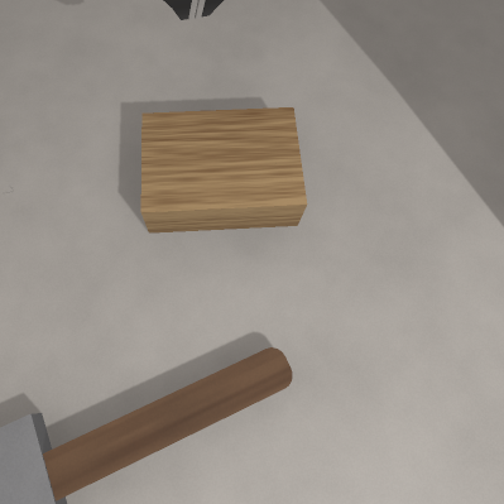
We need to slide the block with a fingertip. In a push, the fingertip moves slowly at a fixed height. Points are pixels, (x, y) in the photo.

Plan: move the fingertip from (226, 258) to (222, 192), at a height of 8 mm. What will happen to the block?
It slides along with almost no turn.
